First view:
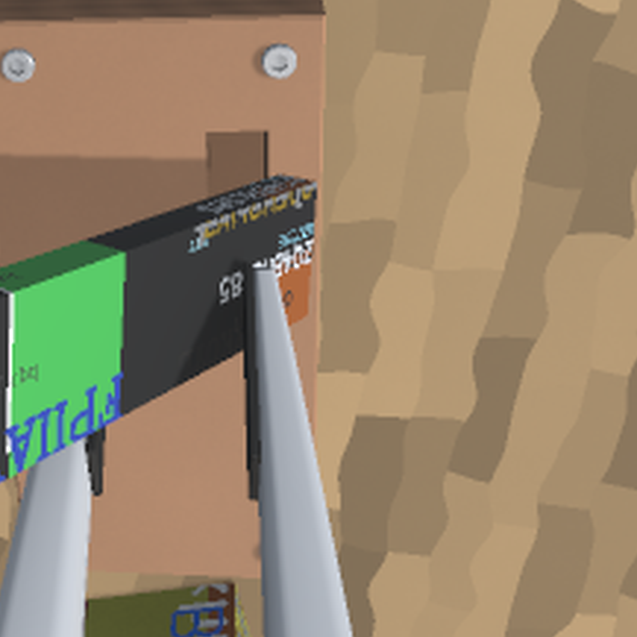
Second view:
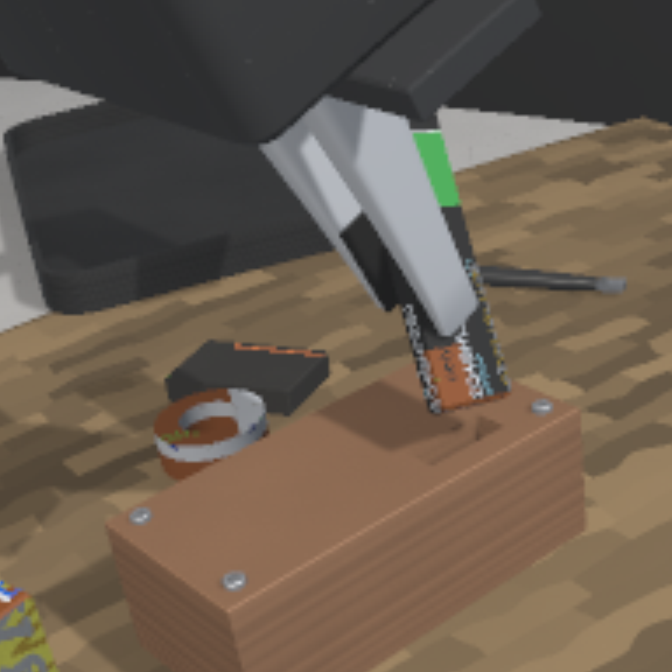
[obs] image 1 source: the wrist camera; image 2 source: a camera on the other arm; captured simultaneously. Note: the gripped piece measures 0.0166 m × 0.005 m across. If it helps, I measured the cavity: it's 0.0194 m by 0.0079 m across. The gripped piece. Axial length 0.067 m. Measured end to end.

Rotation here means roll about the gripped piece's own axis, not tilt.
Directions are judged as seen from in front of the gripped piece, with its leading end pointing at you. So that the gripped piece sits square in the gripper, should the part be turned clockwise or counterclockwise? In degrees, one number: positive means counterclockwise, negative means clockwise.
-4
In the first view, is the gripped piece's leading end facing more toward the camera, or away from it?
Away
